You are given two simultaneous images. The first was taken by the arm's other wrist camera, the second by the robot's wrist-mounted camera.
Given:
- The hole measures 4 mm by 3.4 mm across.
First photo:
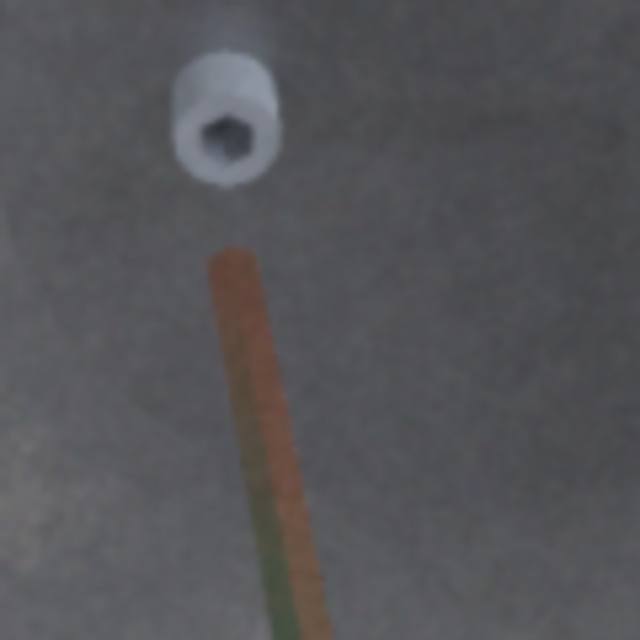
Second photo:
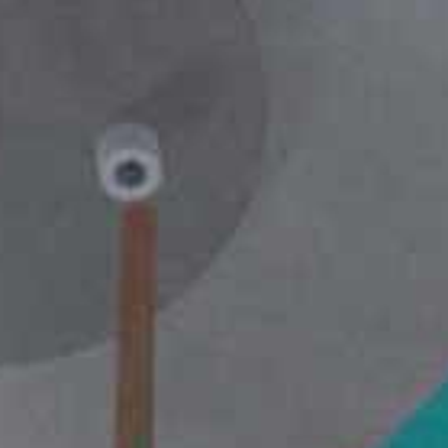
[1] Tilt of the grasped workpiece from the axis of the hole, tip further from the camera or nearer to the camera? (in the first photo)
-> Nearer
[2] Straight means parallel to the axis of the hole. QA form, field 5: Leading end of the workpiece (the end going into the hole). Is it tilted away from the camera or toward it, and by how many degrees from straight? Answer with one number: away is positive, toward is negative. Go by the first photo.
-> -2°
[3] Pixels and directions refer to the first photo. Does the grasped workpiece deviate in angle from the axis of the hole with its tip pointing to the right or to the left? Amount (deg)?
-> Left, 4°
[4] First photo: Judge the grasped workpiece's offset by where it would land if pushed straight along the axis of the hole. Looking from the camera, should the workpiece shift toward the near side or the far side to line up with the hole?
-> Near side
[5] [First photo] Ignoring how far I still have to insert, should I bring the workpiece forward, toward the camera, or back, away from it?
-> I should bring it forward.
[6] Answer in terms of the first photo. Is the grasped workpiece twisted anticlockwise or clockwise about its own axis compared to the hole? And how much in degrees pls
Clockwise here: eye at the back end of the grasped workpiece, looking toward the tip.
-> Hard to tell from this view: probably between 3° clockwise and 25° anticlockwise. I'd look again from closer, or from another side.
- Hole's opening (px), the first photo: x=227, y=140
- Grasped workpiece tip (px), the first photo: x=232, y=266
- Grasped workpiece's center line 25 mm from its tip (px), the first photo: x=289, y=562
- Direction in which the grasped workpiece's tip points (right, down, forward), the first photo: [-0.10, -0.52, 0.85]
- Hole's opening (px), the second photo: x=130, y=174
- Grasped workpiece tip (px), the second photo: x=138, y=214
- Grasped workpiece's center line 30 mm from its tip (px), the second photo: x=134, y=412
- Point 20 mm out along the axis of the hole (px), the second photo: x=141, y=292
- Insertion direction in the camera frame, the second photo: [0.03, -0.46, 0.89]
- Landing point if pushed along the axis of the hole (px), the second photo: x=133, y=157
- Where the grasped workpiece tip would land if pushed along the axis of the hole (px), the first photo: x=224, y=169
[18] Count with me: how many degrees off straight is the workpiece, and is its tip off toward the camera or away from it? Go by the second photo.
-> 3 degrees, away from the camera.
